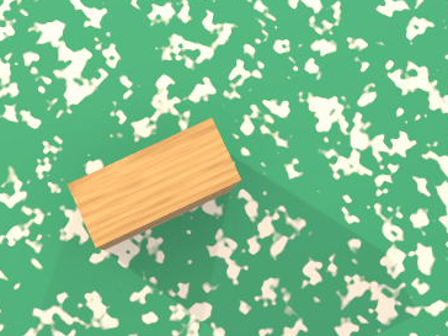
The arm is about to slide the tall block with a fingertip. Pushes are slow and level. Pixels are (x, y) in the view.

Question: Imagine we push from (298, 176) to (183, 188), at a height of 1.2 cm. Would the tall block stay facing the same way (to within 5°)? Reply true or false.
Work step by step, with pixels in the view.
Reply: In the view, it goes mostly left.
The center of mass is at (154, 188).
The push's line passes through the center of mass.
Pushing left, through the center of mass, slides it with almost no turn.
Answer: true
